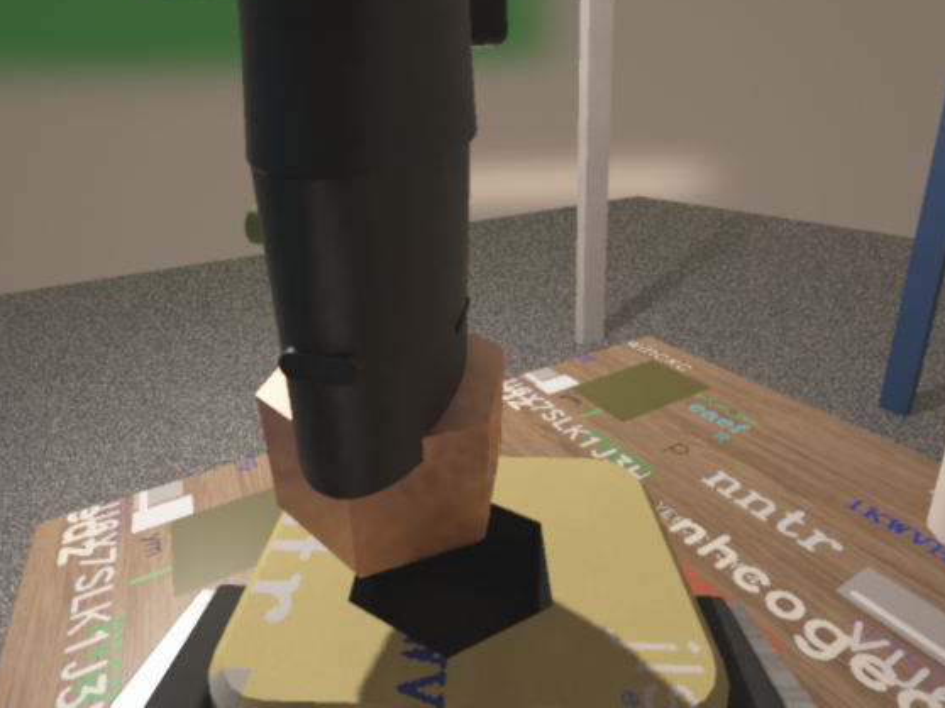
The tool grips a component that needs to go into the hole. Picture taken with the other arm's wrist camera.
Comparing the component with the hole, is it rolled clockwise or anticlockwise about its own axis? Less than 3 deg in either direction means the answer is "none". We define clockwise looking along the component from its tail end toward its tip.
clockwise

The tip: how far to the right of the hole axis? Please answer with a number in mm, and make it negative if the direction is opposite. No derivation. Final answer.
-8

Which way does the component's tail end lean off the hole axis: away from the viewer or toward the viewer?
toward

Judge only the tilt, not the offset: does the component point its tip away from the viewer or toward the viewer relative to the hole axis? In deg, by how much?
away, 8 deg

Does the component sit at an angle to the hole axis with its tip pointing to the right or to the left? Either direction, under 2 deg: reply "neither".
neither

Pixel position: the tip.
(396, 483)

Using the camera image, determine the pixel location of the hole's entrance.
(453, 558)

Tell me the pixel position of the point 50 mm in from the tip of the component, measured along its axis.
(372, 79)

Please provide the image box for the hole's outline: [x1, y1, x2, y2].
[350, 491, 551, 652]

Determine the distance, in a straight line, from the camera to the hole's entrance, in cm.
8.7 cm

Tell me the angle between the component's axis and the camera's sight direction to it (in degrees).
45 deg

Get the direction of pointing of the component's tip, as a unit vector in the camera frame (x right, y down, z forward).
[-0.02, 0.89, 0.45]

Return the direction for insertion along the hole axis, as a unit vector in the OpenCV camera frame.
[-0.02, 0.94, 0.33]

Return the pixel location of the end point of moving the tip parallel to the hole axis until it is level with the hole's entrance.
(399, 561)

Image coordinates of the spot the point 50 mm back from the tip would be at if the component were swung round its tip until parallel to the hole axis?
(383, 78)
